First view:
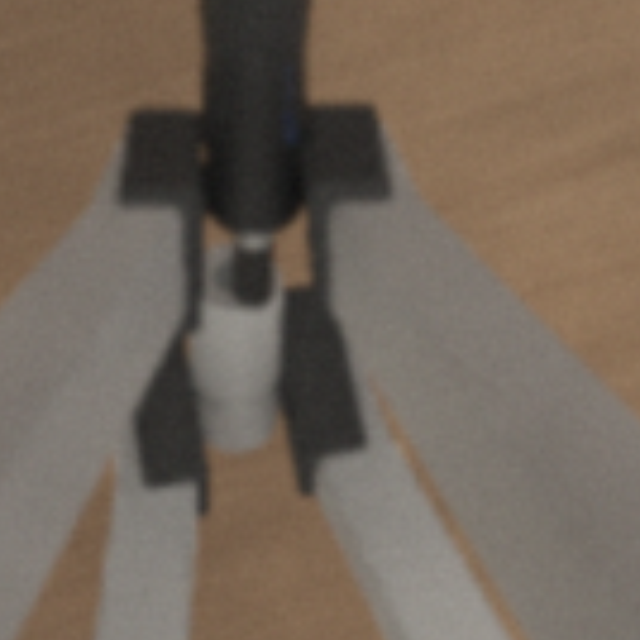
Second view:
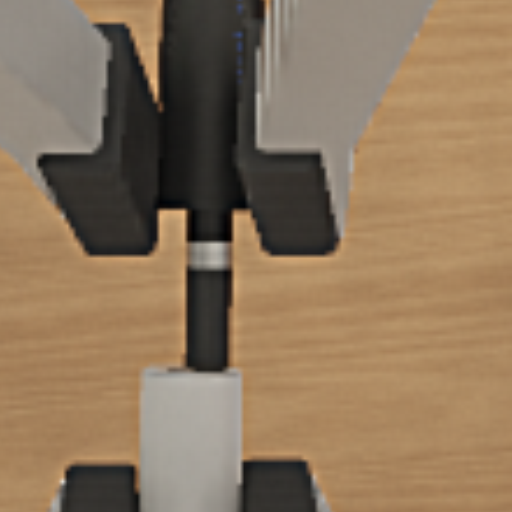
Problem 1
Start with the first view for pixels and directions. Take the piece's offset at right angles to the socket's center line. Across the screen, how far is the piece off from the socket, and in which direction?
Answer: 1.7 mm to the right
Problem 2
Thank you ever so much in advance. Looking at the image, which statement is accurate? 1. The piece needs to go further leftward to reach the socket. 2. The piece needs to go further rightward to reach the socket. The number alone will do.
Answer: 1
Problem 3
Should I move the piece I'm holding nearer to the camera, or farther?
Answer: I should move it farther.
